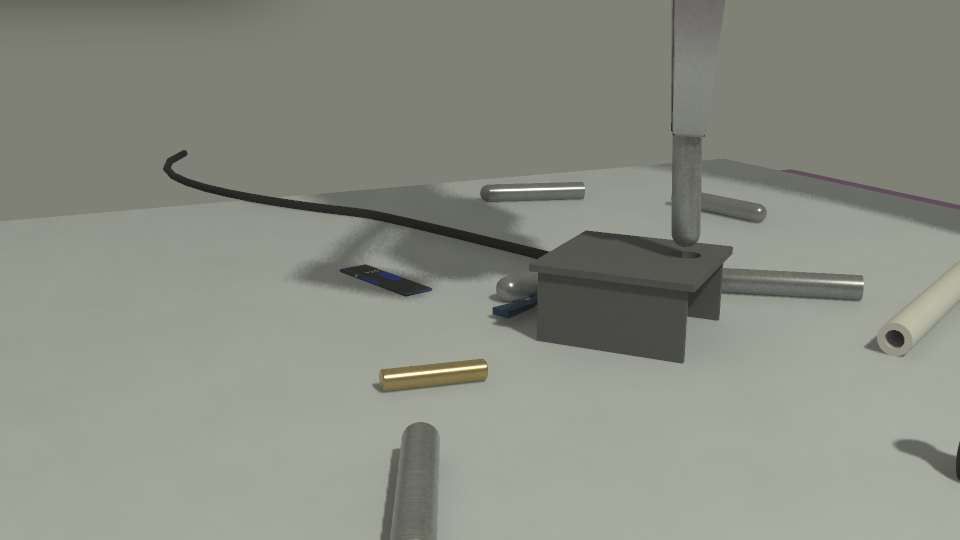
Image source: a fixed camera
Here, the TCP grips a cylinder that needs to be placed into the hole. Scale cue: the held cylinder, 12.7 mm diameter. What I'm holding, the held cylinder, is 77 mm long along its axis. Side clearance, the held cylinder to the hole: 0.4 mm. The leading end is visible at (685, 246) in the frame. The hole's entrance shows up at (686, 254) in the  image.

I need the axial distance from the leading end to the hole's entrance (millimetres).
4.9
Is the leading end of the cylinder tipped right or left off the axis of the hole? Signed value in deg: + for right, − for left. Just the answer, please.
2
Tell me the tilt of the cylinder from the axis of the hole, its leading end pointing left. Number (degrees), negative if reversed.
-2
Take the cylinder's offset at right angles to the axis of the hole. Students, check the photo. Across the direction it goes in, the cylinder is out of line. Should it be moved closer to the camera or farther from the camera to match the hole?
Farther
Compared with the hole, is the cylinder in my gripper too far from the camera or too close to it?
It's too close to the camera.
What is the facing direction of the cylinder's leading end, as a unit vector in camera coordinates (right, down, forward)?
[0.03, 0.97, 0.25]
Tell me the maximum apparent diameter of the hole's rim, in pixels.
30
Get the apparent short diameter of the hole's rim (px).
7
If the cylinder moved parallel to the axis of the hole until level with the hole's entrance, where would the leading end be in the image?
(685, 257)
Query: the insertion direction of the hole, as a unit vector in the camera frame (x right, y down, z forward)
[-0.01, 0.96, 0.26]
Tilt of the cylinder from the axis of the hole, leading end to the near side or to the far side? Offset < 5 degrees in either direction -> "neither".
neither
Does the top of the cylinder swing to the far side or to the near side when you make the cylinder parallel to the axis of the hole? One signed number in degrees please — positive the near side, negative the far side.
0
